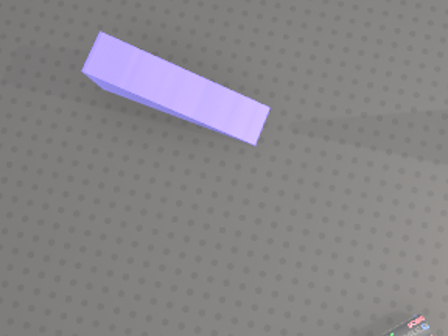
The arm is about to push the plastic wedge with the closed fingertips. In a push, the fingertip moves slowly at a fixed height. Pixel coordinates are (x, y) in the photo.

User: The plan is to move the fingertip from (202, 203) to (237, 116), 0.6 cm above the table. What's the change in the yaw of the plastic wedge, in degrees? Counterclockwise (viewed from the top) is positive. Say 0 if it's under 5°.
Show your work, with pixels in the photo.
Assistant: In the photo, it goes mostly up.
The center of mass is at (159, 85). Projected to the push's height, it's at (162, 88).
The push's line passes right of the center of mass.
Pushing up, right of the center of mass, turns it counterclockwise.
Answer: 20
